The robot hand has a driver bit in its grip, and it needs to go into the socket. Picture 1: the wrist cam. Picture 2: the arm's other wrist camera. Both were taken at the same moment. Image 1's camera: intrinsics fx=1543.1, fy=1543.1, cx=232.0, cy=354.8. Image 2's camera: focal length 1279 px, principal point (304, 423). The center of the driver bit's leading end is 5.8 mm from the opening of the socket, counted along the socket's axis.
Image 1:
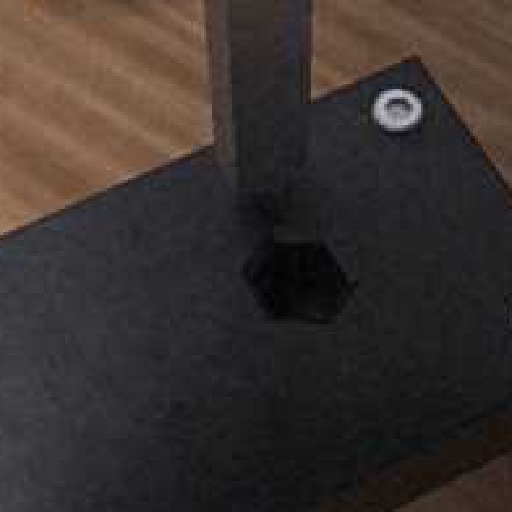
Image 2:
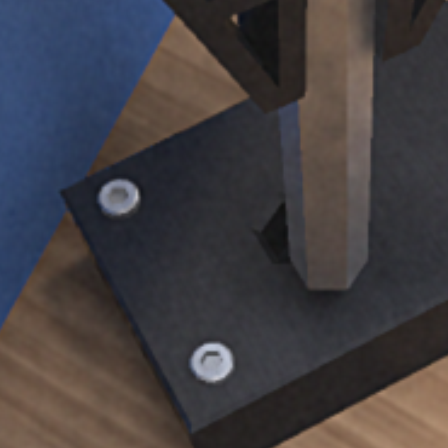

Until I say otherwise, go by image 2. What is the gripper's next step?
Swing the driver bit's back end 3° to the left, pivoting on its tip. Shift the driver bit 2.6 mm to the left and 8.3 mm further from the camera. Then guide it straight in.
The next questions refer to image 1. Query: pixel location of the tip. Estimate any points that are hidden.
(261, 161)
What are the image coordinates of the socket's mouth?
(301, 275)
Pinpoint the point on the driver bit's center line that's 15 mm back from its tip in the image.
(259, 60)
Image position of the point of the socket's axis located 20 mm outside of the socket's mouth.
(318, 149)
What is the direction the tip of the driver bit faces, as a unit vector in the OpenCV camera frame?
[0.03, 0.41, 0.91]
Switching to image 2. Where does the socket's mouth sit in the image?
(298, 227)
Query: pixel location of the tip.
(328, 262)
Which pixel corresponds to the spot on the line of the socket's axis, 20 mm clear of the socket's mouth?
(280, 118)
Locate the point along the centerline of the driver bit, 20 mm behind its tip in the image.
(326, 145)
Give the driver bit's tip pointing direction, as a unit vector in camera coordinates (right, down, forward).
[0.03, 0.41, 0.91]
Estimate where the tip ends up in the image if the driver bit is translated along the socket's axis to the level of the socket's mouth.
(332, 289)
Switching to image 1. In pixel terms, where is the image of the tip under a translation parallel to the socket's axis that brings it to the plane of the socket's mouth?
(259, 196)
